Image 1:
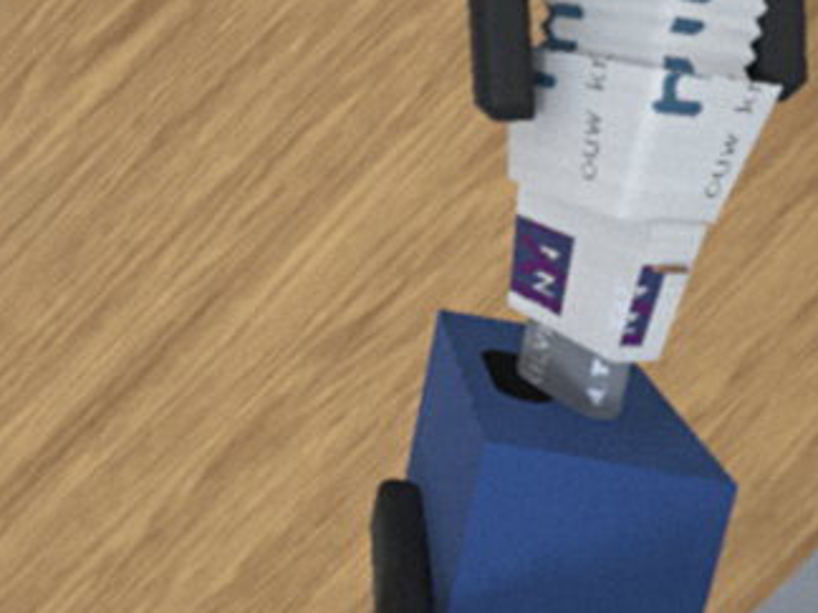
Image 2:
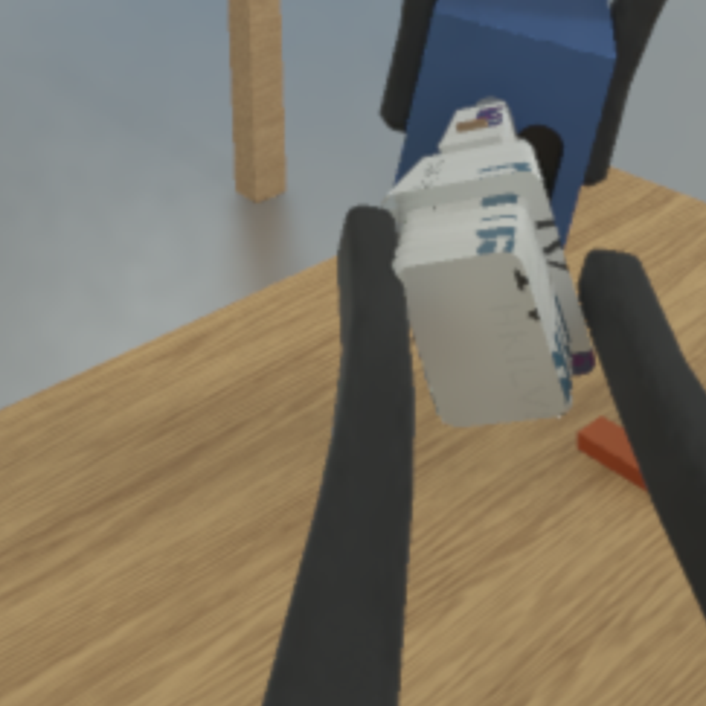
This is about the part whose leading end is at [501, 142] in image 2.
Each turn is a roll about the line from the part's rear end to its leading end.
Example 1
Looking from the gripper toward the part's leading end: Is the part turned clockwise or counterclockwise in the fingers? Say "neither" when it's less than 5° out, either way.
counterclockwise
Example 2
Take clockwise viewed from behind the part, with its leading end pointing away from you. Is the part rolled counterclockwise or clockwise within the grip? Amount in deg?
28° counterclockwise
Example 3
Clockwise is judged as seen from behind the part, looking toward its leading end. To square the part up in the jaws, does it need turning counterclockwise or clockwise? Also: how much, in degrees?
28° clockwise
